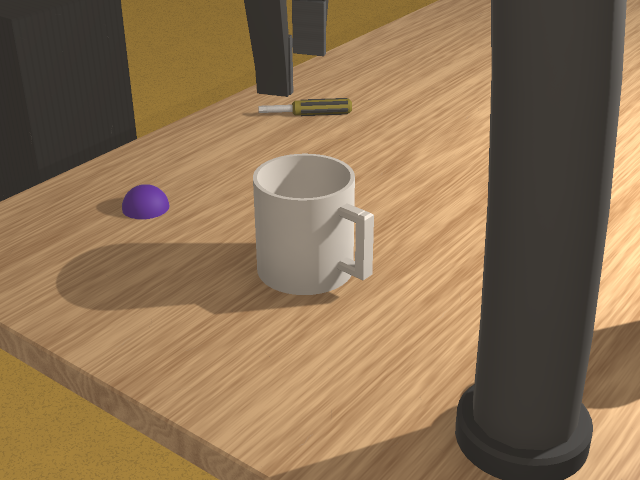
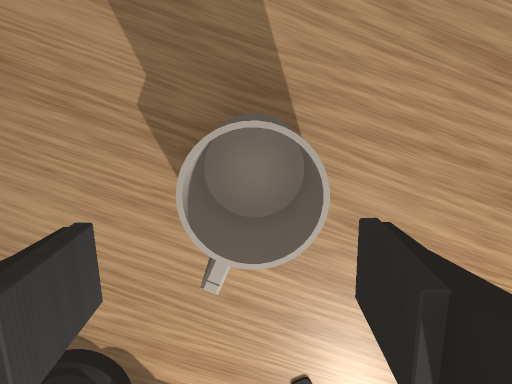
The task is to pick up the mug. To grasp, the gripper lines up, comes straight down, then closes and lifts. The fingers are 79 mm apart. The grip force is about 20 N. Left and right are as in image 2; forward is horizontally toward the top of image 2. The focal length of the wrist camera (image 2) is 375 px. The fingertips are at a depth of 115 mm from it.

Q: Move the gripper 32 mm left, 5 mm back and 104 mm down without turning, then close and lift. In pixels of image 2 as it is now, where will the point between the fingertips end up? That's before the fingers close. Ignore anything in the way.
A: [185, 192]

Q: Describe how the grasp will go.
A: It's held firmly, and lifts cleanly.

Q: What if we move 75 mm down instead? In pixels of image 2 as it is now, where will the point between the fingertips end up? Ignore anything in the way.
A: [238, 197]

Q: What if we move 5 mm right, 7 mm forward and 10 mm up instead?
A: [242, 253]
